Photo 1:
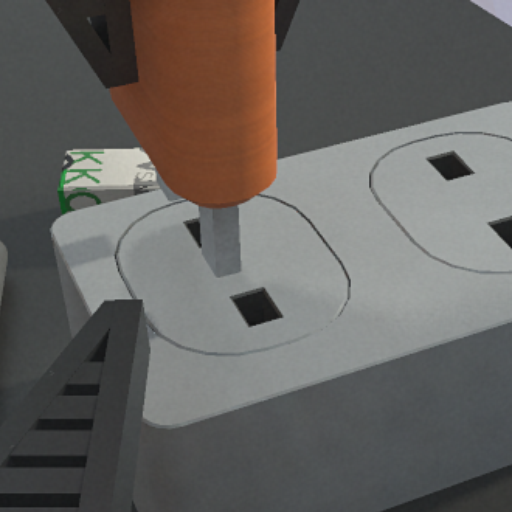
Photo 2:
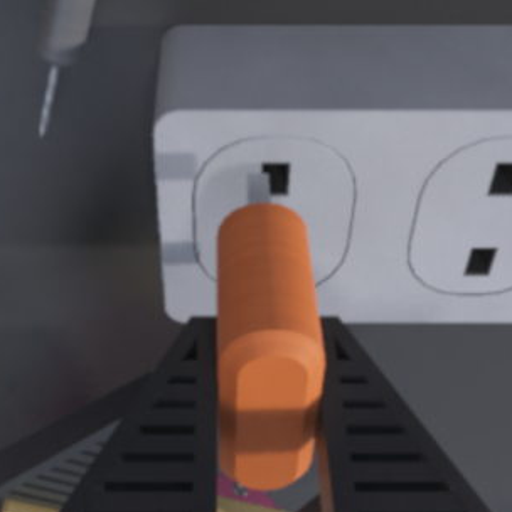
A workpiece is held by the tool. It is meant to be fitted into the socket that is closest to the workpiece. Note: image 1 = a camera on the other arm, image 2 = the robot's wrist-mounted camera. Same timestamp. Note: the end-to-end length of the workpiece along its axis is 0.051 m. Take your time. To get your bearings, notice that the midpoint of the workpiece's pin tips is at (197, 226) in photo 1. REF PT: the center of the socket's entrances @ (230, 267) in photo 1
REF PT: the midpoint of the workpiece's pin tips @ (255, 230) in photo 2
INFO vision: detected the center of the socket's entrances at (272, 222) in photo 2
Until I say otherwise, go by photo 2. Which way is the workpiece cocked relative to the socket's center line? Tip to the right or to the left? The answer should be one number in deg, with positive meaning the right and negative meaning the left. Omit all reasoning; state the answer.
-1

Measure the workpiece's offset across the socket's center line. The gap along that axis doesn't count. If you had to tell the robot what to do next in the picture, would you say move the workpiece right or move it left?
I'd say move it right.

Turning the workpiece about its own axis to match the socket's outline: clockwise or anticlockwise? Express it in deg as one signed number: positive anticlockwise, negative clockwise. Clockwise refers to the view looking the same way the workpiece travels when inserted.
0

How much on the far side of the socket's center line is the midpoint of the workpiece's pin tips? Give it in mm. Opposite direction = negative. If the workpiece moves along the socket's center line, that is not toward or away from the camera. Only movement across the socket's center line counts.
-3.8
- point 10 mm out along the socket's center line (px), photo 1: (227, 216)
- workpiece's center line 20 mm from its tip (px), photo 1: (188, 115)
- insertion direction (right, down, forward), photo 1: [0.01, 0.73, 0.69]
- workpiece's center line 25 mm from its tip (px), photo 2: (261, 317)
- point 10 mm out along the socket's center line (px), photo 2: (274, 253)
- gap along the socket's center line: 7.0 mm
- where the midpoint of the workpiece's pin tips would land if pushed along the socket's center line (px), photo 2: (254, 209)
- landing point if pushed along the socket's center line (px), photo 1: (200, 261)

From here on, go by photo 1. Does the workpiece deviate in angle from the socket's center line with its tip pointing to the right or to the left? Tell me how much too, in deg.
1° left
